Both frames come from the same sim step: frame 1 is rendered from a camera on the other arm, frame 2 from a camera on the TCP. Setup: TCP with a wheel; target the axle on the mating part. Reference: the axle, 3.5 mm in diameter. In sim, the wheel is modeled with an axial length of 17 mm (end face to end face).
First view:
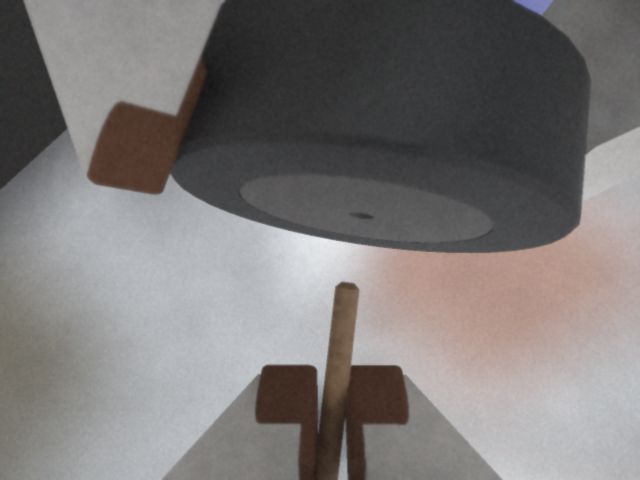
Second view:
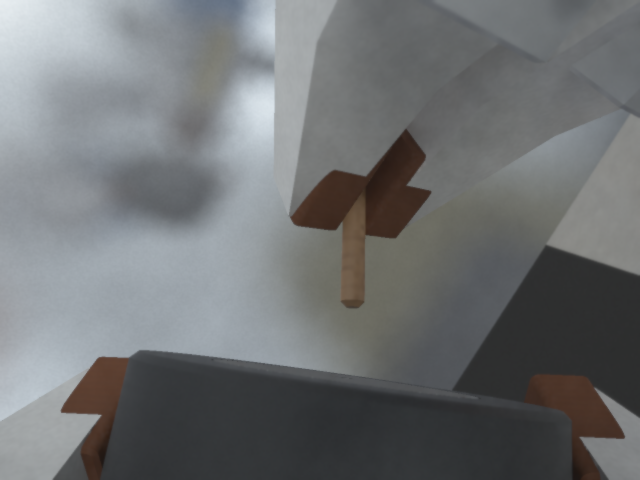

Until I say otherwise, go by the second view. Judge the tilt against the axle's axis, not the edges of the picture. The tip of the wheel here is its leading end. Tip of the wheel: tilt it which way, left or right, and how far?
6° to the left

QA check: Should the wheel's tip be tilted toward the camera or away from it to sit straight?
The tip should be tilted 4° away from the camera.

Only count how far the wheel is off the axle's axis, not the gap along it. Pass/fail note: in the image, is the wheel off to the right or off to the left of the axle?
Off to the left
